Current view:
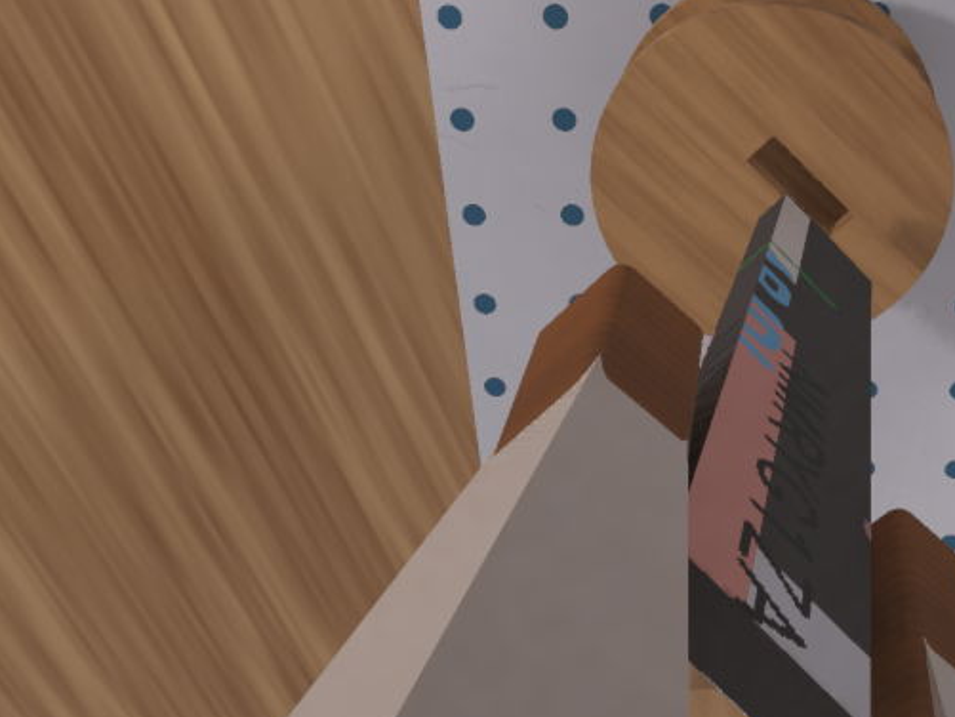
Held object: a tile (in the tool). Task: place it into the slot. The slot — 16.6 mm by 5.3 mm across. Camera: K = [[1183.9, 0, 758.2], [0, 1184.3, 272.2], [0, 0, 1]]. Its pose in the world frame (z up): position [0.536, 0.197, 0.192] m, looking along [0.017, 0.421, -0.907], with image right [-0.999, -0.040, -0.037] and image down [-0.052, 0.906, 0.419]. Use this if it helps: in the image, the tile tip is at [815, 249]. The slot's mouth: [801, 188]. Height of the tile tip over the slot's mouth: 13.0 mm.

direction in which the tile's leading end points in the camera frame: [0.09, -0.28, 0.96]
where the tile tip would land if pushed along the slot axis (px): [814, 212]
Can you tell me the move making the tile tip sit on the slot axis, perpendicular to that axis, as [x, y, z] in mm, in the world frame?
[2.1, -3.5, 0.0]
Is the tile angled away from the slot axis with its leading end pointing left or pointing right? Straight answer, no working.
right
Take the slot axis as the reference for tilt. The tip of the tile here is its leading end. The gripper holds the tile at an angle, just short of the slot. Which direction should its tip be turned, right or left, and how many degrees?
Left, 3 degrees
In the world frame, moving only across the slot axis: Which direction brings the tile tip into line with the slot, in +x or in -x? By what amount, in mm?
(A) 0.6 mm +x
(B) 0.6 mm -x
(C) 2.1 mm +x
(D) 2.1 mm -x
C
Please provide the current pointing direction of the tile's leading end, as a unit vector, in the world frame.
[-0.06, 0.15, -0.99]
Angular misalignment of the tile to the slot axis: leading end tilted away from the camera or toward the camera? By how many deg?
away, 9 deg
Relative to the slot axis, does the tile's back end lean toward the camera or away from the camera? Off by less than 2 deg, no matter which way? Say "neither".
toward
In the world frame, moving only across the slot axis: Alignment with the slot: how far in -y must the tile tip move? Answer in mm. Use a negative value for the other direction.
3.5
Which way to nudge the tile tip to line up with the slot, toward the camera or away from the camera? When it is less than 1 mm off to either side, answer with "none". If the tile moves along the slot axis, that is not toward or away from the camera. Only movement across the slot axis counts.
toward
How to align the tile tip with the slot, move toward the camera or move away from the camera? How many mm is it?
toward, 3.6 mm
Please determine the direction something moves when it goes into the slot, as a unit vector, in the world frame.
[0.00, 0.00, -1.00]
